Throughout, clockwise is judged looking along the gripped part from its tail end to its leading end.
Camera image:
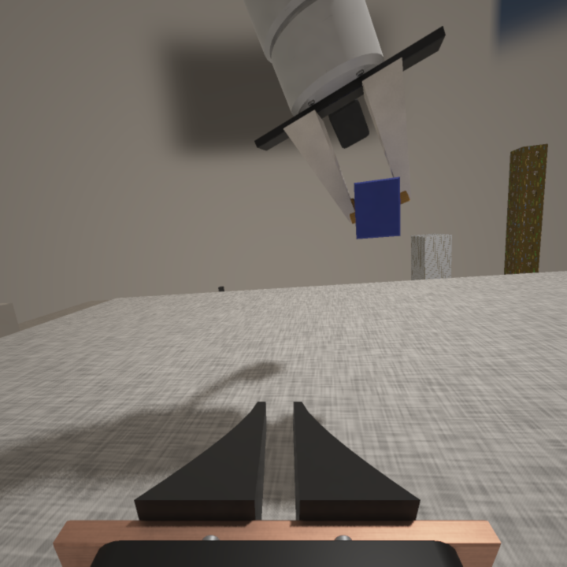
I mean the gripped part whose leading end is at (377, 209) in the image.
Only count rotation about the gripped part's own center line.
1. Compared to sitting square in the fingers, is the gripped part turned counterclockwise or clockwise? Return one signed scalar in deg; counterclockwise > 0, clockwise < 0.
17
